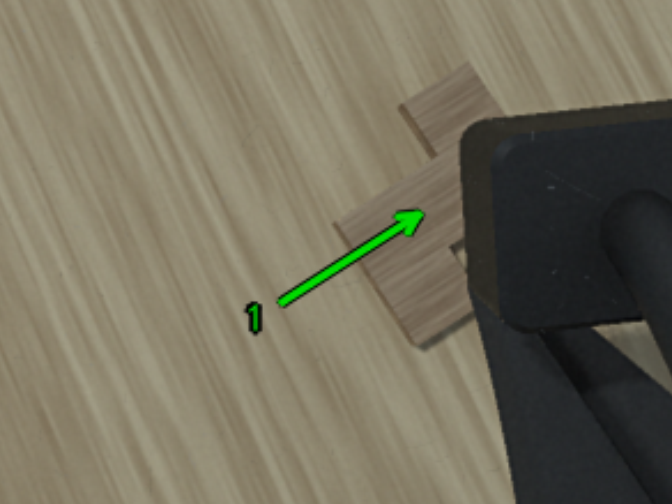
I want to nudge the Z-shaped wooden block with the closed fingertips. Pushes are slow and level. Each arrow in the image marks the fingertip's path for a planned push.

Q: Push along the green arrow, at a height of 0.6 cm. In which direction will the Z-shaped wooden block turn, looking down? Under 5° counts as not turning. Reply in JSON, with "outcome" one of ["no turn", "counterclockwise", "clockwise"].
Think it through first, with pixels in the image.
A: The push goes from [282, 302] to [418, 214].
In the image, it goes mostly right.
The center of mass is at [439, 202].
The push's line passes through the center of mass.
Pushing right, through the center of mass, slides it with almost no turn.
Answer: {"outcome": "no turn"}
